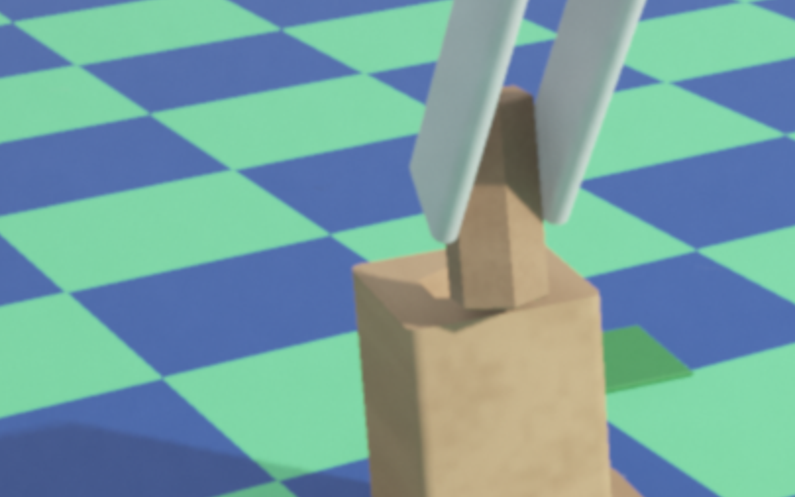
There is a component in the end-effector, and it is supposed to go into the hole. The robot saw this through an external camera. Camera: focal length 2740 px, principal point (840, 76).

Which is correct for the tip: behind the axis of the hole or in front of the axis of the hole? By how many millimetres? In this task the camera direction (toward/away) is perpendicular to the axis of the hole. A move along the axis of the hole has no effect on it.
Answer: 16 mm in front
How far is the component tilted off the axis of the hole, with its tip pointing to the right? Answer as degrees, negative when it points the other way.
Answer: 1
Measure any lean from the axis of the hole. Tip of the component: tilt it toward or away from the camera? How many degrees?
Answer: Away, 5°
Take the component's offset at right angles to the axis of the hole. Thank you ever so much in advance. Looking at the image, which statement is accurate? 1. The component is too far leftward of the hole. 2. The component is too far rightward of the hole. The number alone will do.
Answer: 2
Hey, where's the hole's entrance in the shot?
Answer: (473, 280)
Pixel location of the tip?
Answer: (499, 298)
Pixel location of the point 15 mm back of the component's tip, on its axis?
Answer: (490, 186)
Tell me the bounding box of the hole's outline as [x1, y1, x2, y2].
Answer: [420, 263, 526, 297]
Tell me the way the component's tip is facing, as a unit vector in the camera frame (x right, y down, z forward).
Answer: [0.06, 0.98, 0.20]
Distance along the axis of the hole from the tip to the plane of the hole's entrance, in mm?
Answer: 3 mm
